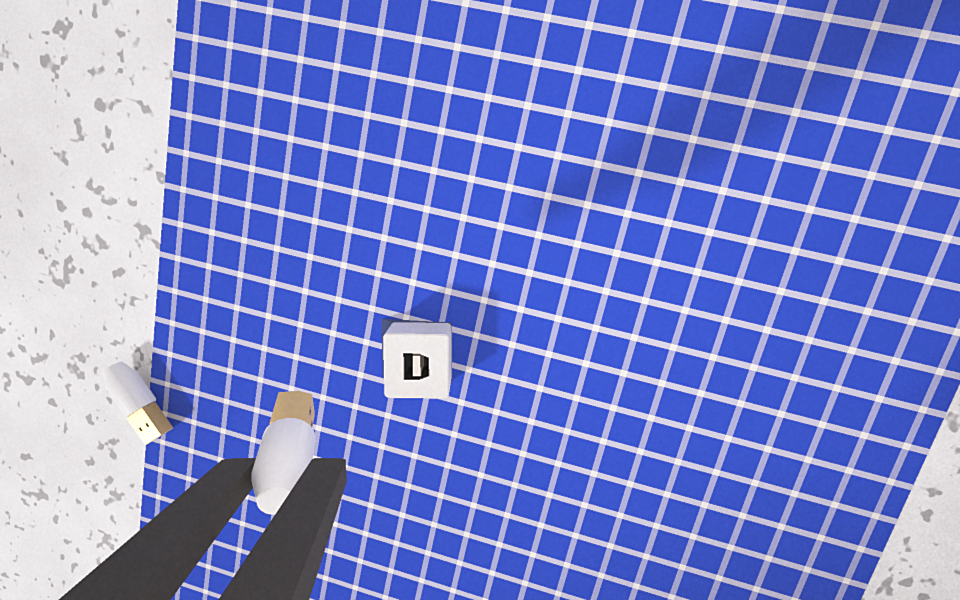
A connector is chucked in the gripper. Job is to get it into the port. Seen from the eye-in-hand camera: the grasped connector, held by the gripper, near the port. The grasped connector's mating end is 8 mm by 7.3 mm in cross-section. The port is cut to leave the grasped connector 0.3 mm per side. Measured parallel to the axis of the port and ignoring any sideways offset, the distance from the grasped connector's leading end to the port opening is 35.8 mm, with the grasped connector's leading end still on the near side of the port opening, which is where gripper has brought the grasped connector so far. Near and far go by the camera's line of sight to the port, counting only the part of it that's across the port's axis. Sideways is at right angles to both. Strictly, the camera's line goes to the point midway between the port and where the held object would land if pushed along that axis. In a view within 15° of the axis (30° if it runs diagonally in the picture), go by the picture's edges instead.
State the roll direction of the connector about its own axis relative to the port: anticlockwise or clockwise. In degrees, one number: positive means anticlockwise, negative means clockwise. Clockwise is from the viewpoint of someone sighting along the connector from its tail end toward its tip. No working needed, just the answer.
+1
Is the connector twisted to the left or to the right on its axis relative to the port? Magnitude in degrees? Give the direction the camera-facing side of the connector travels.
1° left
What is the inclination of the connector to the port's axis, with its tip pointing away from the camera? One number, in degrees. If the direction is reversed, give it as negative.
-5
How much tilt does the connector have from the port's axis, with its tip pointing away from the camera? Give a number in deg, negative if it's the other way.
-5
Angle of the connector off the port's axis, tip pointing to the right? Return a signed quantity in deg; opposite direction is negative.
-15
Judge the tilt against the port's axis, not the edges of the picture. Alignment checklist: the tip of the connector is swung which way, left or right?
left
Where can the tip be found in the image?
(297, 404)
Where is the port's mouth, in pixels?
(416, 366)
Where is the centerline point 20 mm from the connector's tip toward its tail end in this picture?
(284, 462)
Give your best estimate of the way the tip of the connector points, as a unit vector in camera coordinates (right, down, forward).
[-0.18, -0.40, 0.90]
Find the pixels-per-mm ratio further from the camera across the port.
3.2
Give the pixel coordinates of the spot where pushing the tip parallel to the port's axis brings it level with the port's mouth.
(338, 357)
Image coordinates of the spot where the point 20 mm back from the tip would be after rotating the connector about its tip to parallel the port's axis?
(262, 445)
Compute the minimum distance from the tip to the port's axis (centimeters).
2.37
